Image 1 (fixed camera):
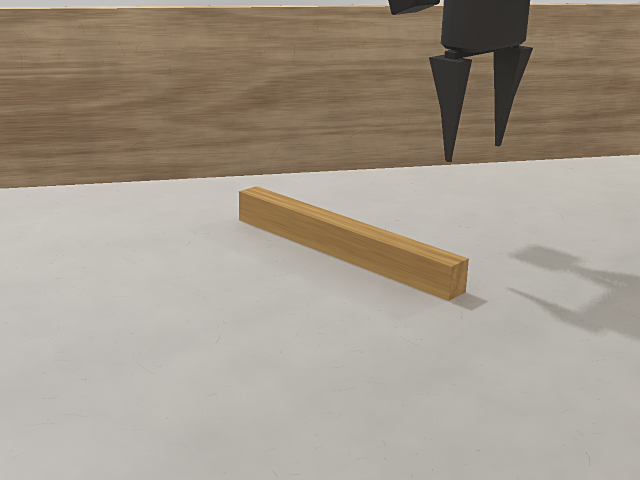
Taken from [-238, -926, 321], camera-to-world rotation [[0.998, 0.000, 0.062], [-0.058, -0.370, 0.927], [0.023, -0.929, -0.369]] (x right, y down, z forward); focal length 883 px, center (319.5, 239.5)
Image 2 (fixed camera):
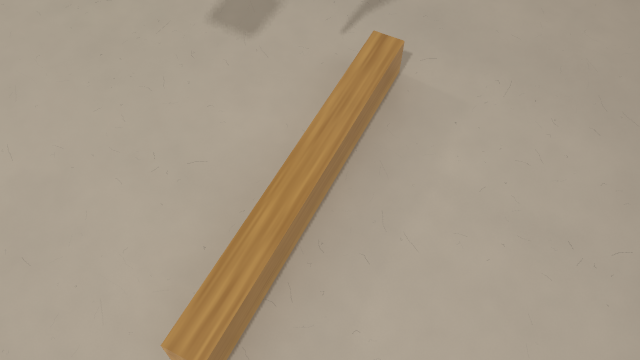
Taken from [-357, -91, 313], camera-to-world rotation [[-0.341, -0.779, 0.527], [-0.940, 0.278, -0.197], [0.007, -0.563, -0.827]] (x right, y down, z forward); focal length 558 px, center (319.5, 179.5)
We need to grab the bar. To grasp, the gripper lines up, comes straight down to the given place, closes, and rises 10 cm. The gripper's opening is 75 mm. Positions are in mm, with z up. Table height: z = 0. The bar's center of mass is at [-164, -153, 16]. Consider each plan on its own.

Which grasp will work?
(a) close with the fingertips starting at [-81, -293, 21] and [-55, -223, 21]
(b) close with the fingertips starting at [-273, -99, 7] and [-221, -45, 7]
(b)

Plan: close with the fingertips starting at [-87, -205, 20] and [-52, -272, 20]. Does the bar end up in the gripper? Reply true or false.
false

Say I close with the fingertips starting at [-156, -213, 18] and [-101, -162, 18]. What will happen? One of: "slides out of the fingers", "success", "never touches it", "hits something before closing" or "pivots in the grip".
success

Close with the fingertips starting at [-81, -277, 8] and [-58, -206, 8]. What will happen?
It slips out as the fingers close.

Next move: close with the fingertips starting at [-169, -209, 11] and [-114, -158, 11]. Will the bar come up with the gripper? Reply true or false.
true

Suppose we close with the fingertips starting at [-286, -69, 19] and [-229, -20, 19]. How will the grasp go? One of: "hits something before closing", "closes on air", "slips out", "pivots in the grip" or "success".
closes on air

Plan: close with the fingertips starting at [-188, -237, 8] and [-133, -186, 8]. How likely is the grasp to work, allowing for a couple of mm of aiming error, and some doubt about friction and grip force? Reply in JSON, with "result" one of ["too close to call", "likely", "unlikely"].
{"result": "unlikely"}

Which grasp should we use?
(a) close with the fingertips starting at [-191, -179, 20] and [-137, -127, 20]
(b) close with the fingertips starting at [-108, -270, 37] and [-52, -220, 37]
(a)

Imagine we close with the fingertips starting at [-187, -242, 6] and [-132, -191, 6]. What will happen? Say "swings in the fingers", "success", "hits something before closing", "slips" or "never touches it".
hits something before closing
